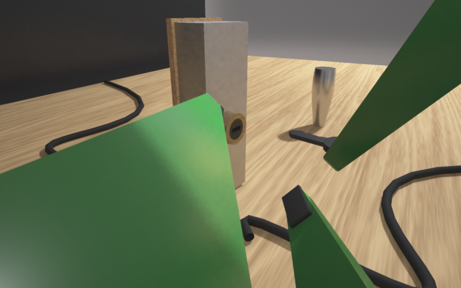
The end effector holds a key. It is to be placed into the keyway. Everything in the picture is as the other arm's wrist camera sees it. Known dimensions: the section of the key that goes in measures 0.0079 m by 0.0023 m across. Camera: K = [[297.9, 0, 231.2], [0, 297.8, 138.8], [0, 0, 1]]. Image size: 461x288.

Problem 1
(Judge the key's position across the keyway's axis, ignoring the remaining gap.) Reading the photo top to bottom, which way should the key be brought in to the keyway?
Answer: Toward the bottom
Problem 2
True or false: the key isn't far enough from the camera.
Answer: True
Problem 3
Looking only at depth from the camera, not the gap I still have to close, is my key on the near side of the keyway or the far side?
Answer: It's on the near side.
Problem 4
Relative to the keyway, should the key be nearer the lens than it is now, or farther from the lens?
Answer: Farther
